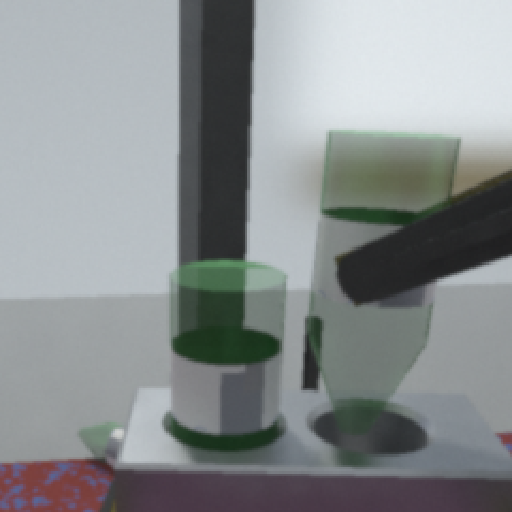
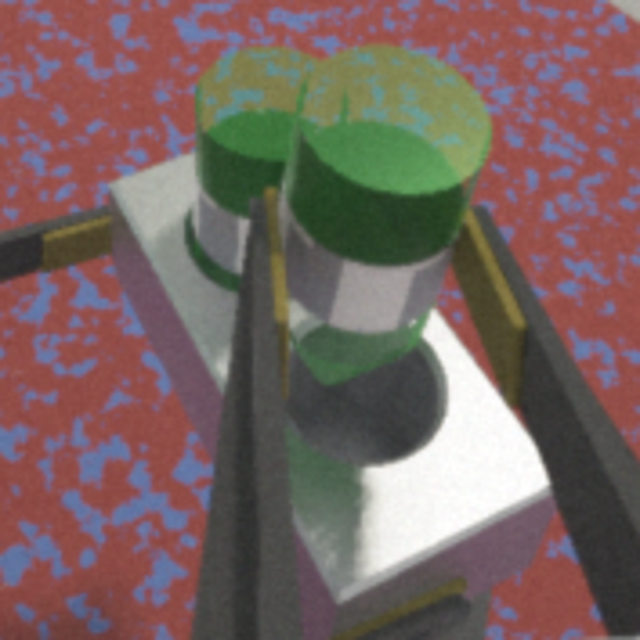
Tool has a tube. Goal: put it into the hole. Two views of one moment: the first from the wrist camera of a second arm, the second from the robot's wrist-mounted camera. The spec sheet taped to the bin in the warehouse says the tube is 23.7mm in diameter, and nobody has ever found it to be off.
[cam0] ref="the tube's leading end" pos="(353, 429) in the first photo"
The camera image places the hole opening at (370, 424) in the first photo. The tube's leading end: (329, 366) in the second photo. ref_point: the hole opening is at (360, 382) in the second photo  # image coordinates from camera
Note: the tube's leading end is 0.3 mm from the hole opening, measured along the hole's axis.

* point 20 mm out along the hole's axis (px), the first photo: (379, 338)
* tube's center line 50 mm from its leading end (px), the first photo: (385, 190)
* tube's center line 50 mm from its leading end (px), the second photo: (380, 167)
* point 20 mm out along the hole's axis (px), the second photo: (373, 309)
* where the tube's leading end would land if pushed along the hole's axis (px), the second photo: (328, 368)
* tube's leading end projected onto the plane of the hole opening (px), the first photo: (353, 430)
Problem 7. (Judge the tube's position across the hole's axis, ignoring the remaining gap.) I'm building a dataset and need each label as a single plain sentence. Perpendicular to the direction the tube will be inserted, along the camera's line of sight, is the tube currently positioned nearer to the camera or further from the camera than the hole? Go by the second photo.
It is positioned further from the camera.
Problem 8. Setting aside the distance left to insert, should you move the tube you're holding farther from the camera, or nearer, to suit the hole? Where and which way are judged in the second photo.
Nearer
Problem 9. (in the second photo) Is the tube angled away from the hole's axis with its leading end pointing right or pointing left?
left
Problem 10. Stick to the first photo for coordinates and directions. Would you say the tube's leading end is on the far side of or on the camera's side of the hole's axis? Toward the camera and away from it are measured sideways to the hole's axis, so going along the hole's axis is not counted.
camera's side
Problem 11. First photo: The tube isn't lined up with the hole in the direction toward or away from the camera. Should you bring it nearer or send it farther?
Farther
